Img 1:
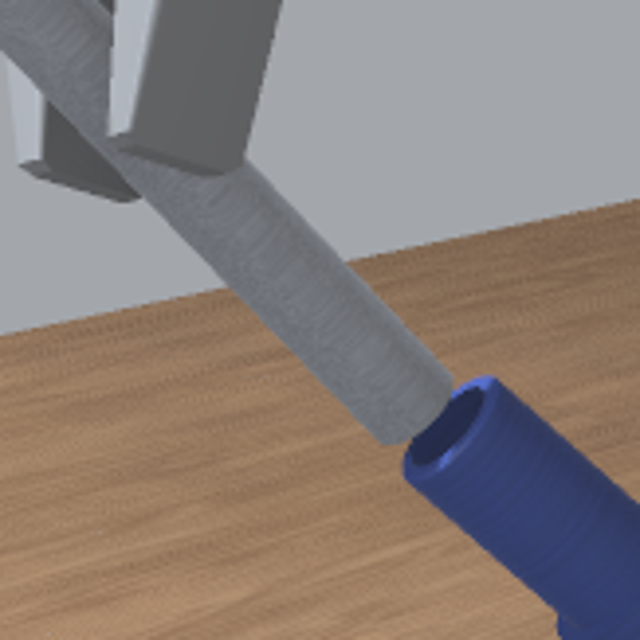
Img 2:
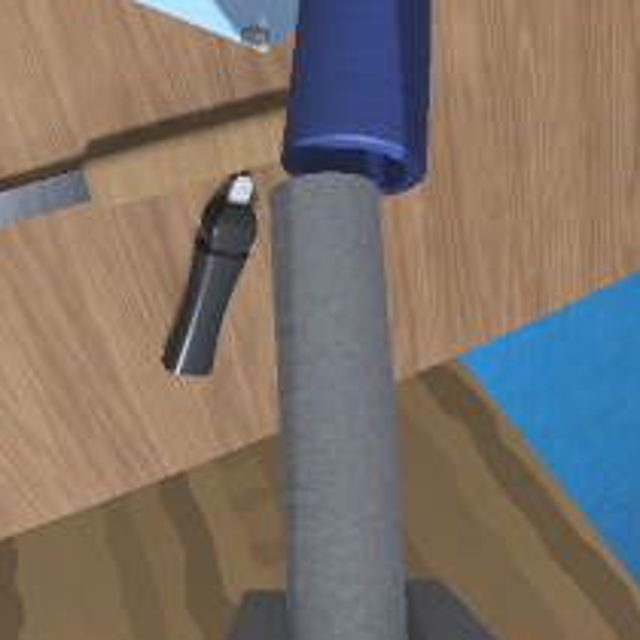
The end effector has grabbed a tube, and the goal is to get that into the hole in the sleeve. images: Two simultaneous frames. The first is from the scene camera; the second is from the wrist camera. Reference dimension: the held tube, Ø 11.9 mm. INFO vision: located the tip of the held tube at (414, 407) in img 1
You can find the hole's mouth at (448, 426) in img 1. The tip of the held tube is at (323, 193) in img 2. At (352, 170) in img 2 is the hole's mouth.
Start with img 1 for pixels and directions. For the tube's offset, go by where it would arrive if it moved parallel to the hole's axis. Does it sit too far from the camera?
Yes.

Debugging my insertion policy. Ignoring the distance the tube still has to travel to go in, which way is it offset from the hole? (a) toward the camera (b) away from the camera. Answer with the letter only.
b

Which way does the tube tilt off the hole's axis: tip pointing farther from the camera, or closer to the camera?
Farther

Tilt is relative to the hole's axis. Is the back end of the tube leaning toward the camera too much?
Yes
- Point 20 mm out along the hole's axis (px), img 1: (325, 319)
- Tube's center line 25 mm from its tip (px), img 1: (281, 268)
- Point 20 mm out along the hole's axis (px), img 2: (337, 347)
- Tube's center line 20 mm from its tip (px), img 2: (335, 377)
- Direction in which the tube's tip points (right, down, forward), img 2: [-0.04, -0.96, 0.27]
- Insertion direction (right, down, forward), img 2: [0.11, -0.95, 0.29]
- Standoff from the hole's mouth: 3.6 mm
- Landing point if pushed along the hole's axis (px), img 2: (326, 163)
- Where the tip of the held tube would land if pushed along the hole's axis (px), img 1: (436, 426)
